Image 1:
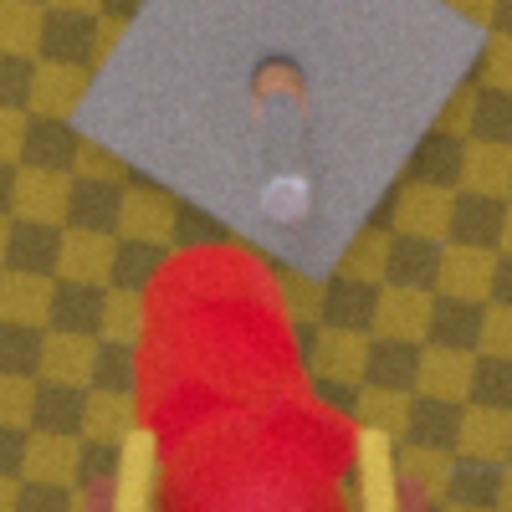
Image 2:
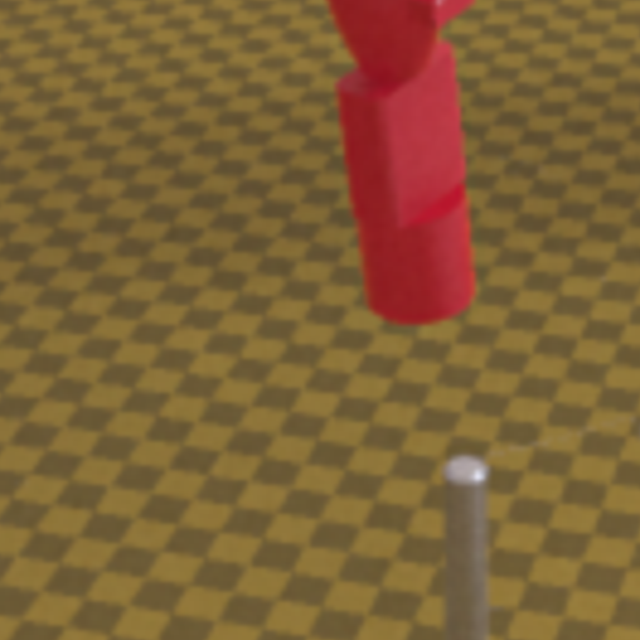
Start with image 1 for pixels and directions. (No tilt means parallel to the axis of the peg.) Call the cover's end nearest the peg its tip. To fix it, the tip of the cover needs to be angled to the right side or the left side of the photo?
It needs to be angled to the right side.

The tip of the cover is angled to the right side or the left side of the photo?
It is angled to the left side.

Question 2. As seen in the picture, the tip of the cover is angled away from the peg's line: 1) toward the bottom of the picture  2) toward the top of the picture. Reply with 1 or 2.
2

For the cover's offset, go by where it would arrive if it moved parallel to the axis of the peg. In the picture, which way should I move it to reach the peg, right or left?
right

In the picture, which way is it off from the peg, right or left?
left

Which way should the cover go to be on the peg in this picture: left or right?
right

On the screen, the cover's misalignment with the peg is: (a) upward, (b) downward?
(b) downward

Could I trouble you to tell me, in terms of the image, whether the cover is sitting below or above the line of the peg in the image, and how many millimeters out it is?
Below, 6.9 mm
